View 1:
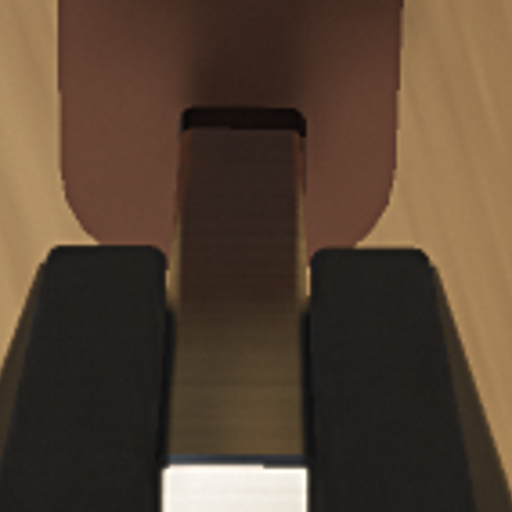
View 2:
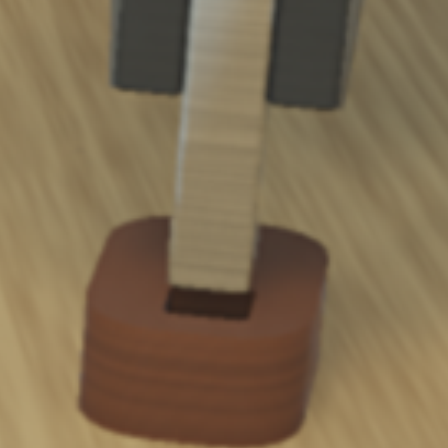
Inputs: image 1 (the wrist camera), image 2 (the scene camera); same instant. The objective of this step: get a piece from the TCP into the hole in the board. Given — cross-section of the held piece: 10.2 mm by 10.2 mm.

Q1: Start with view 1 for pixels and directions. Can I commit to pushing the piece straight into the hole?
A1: Yes. It's lined up and straight, so slide it straight in.
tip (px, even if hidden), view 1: (239, 179)
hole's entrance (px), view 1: (241, 163)
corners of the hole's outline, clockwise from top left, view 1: (179, 106), (306, 107), (303, 219), (178, 217)
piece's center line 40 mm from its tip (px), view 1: (235, 489)
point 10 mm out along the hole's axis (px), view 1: (241, 224)
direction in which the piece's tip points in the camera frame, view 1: [-0.02, -0.32, 0.95]
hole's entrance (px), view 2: (209, 301)
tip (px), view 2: (211, 277)
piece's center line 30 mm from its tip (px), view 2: (231, 52)
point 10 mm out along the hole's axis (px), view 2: (216, 228)
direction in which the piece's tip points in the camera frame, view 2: [-0.02, 0.88, 0.47]
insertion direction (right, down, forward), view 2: [-0.02, 0.88, 0.47]
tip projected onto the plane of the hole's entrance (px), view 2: (208, 300)
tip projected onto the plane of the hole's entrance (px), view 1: (240, 160)

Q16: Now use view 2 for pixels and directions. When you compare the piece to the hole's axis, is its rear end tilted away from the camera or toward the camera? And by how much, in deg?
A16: 0°

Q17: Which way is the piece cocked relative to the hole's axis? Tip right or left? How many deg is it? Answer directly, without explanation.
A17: 0°
